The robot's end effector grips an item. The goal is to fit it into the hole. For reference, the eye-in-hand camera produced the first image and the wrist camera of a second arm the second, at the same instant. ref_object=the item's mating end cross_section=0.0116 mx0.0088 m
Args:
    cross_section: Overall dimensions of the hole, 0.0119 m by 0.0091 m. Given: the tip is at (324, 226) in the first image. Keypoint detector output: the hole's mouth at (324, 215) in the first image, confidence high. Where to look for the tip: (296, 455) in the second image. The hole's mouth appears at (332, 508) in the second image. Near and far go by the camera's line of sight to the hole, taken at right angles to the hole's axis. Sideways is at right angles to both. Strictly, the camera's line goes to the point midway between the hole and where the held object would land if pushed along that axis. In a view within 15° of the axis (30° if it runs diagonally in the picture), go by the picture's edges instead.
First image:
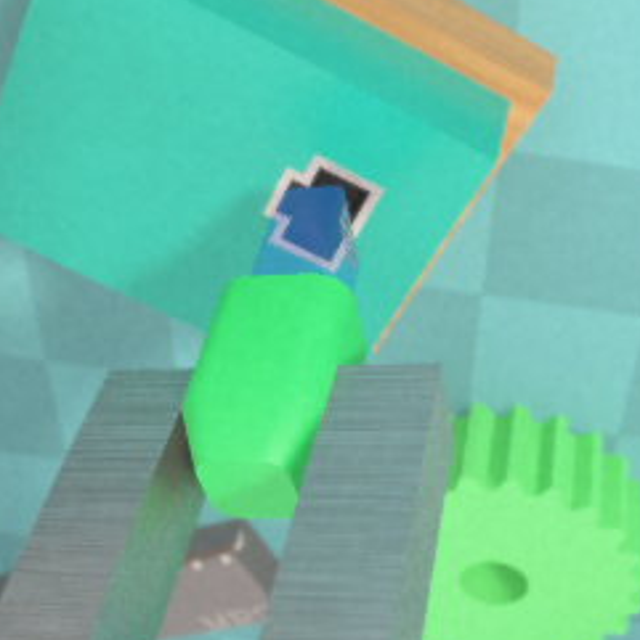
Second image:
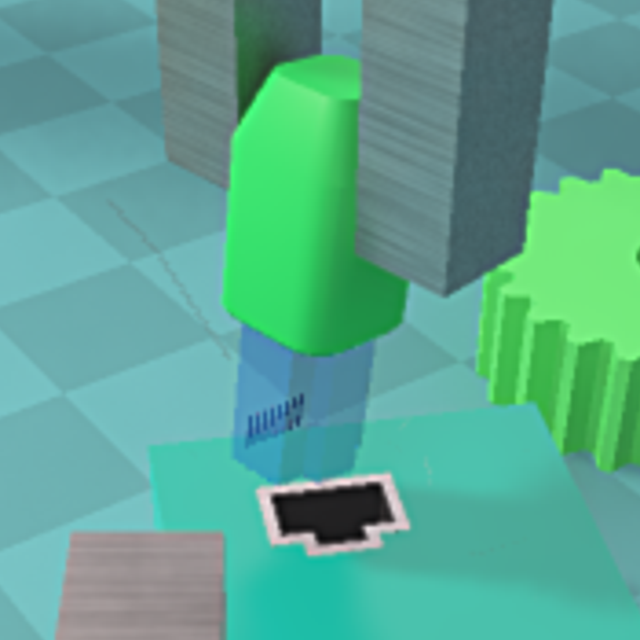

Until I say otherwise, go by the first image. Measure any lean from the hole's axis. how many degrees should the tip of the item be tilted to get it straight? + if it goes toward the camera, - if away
-7°
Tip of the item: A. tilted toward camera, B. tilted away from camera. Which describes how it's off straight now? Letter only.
A
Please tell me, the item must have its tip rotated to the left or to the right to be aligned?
To the right.
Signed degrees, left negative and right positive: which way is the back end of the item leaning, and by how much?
+4°
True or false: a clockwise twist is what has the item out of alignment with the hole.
False
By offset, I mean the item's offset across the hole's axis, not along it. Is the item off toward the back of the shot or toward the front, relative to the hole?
Toward the front
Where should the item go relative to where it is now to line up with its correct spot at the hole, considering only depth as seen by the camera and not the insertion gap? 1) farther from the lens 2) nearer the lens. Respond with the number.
1
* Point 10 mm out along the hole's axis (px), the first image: (305, 262)
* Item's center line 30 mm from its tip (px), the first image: (264, 433)
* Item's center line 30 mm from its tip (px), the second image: (330, 155)
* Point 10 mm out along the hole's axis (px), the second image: (333, 428)
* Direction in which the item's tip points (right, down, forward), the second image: [-0.09, 0.77, 0.64]
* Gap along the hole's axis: 7 mm
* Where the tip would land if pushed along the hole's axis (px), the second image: (296, 512)
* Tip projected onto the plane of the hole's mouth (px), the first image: (338, 193)
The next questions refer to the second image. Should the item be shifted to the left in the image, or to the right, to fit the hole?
It should be shifted to the right.
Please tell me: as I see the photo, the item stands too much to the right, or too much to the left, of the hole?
Too much to the left
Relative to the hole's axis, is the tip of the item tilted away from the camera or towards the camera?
Towards
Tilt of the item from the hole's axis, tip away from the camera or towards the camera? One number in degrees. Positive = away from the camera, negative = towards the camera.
-6
